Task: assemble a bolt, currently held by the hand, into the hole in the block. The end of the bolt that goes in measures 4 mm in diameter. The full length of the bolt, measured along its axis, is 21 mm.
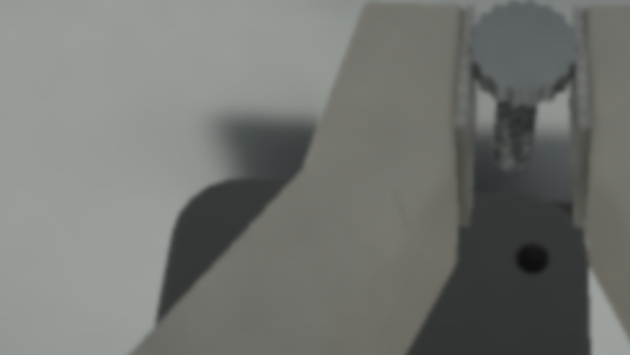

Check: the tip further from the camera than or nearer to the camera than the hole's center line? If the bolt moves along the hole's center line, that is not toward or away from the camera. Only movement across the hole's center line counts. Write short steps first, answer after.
Tip at (511, 154), hole at (532, 258)
Gap along the axis ≈ 36.5 mm
Pushed straight in, it lands at (507, 277)
Its miss has a component of 20.3 px nearer to the camera
Scale that way ≈ 6.82 px/mm
Offset = 20.3 / 6.82 = 3.0 mm
=> Nearer
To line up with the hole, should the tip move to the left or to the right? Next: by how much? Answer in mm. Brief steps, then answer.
Tip at (511, 154), hole at (532, 258)
Gap along the axis ≈ 36.5 mm
Pushed straight in, it lands at (507, 277)
Its miss has a component of 23.7 px to the left
Scale that way ≈ 7.68 px/mm
Offset = 23.7 / 7.68 = 3.1 mm
=> 3.1 mm right
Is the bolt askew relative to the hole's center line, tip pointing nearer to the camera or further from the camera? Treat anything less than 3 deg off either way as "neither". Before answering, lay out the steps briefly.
Tip at (511, 154)
20 mm back along its center line: (522, 52)
If it were straight, that would be at (514, 52)
The difference has a component of 0.6 px further from the camera
At about 9.46 px/mm, that's 0.6 / 9.46 = 0.1 mm
Its rear end leans asin(0.1 / 20) = 0° that way
=> neither
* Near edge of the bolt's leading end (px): (510, 171)
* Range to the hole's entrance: 14.7 cm
